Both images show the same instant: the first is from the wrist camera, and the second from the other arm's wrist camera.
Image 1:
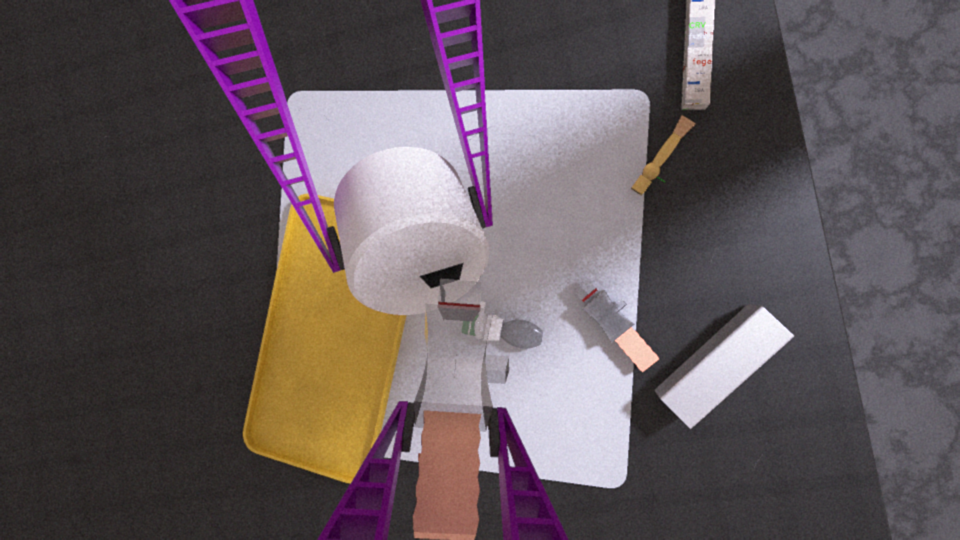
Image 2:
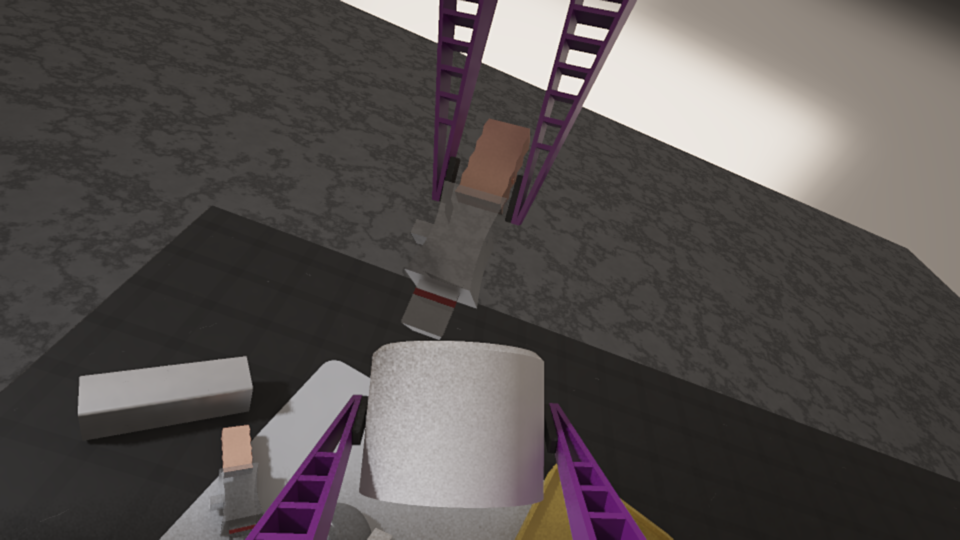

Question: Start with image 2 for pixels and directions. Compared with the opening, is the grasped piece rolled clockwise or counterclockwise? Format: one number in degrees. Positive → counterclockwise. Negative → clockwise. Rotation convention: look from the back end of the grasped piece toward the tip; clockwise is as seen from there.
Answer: -11
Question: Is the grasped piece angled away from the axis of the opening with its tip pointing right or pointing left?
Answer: left
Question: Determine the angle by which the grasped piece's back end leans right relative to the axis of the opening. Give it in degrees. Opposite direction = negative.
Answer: 19
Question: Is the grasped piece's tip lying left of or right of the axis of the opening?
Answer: left
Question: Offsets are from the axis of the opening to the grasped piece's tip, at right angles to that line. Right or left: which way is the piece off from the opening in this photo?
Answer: It's off to the left.
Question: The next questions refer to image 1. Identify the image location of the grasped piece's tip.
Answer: (460,286)
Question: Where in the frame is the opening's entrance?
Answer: (443,276)
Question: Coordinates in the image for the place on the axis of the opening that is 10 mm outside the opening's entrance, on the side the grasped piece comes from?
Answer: (450,297)
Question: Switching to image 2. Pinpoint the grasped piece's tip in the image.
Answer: (423,332)
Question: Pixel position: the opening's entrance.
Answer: (436,354)
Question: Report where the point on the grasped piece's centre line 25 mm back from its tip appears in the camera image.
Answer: (452,264)
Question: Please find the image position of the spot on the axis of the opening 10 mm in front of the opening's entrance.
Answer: (438,323)
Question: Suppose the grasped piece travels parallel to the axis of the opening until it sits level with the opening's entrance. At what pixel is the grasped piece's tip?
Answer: (422,353)
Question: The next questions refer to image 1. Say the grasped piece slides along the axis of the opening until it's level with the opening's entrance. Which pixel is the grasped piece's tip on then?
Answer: (455,272)
